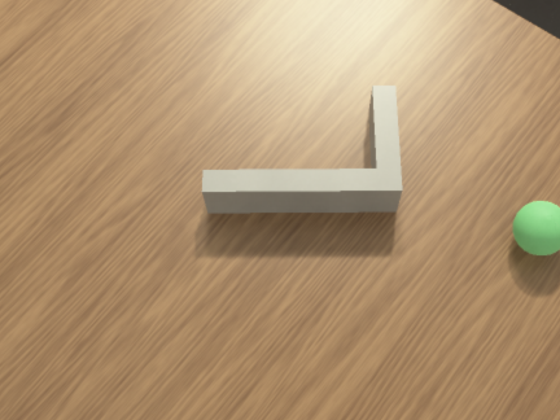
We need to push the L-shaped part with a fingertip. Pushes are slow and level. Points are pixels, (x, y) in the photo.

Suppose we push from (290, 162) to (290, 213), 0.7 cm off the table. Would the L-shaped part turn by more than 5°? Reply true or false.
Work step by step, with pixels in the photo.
In the photo, it goes mostly down.
The center of mass is at (329, 173). Projected to the push's height, it's at (329, 179).
The push's line passes left of the center of mass.
Pushing down, left of the center of mass, turns it counterclockwise.
Answer: true
